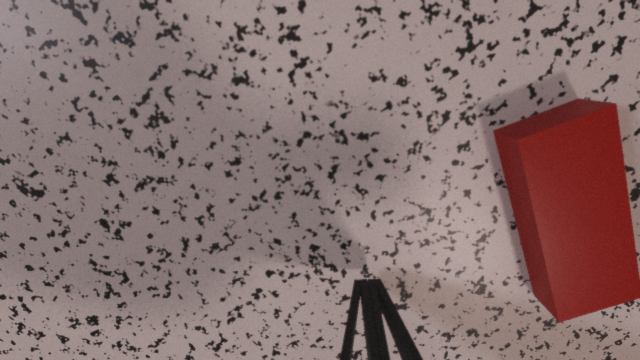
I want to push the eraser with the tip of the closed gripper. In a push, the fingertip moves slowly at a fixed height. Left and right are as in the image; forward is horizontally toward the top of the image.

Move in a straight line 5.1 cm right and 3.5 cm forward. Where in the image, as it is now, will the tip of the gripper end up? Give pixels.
[581, 163]

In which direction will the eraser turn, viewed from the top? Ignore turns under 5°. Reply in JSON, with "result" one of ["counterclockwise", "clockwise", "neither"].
{"result": "clockwise"}
